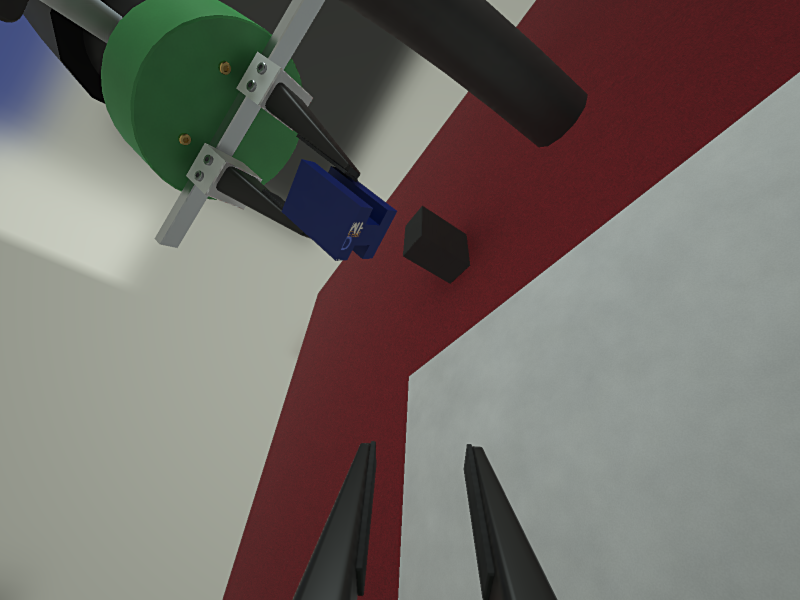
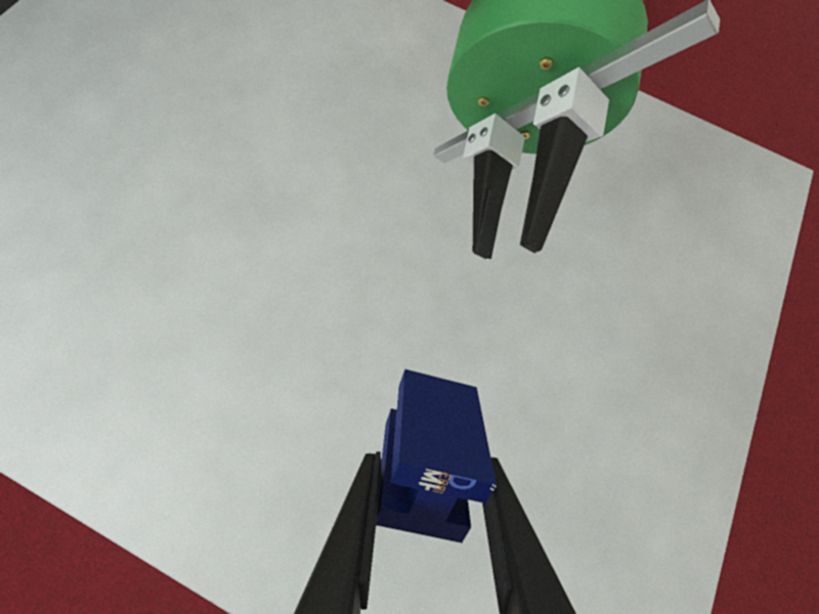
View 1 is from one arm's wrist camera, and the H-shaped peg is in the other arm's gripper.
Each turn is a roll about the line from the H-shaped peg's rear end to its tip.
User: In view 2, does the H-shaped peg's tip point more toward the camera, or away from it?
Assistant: Away
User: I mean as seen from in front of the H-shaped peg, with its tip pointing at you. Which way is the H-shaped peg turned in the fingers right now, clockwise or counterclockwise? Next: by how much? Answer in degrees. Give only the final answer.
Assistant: Counterclockwise, 15.5°
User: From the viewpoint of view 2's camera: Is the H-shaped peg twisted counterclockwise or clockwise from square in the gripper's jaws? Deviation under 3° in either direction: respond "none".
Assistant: Clockwise
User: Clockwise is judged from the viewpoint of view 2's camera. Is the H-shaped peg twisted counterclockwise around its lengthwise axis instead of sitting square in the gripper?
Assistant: No
